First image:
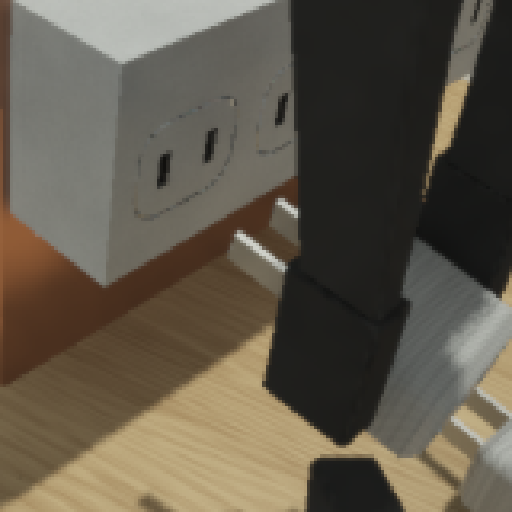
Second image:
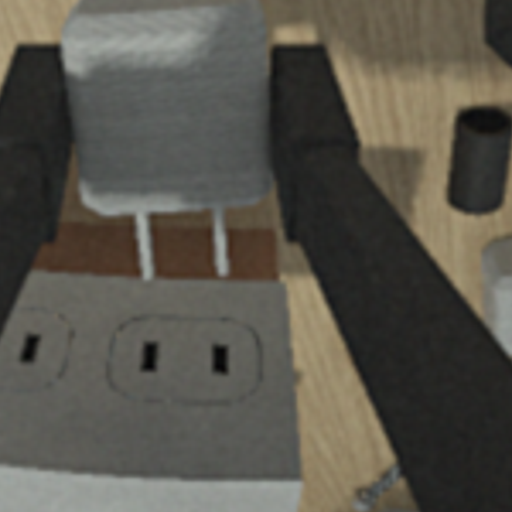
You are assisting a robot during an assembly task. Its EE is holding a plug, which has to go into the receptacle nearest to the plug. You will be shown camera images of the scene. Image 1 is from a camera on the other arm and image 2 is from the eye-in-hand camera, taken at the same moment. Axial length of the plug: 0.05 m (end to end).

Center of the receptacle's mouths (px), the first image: (187, 158)
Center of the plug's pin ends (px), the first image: (253, 227)
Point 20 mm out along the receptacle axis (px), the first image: (266, 210)
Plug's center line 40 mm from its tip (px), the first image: (426, 358)
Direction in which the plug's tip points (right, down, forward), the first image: [-0.71, -0.59, 0.39]
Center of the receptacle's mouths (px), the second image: (184, 358)
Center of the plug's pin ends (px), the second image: (185, 268)
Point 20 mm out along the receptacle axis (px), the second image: (186, 280)
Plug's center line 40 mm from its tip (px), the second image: (166, 56)
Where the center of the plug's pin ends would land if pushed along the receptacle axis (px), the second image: (184, 336)
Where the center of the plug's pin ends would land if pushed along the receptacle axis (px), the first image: (185, 181)

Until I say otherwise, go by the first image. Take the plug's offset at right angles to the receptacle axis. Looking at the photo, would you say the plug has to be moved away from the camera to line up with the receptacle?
No

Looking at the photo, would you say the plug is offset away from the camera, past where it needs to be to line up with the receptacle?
Yes

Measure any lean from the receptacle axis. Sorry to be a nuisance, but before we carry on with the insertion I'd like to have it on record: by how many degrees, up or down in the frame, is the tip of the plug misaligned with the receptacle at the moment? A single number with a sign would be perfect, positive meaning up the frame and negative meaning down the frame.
+2°

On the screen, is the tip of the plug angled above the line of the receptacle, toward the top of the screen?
Yes

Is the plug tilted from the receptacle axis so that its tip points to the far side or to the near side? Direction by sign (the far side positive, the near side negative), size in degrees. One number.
-9

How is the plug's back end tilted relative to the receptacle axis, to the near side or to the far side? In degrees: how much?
Far side, 9 deg

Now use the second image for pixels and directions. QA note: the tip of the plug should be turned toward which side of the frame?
Left

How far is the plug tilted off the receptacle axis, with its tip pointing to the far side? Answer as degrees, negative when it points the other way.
-8

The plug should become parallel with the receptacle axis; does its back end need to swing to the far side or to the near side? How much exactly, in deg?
Near side, 8 deg
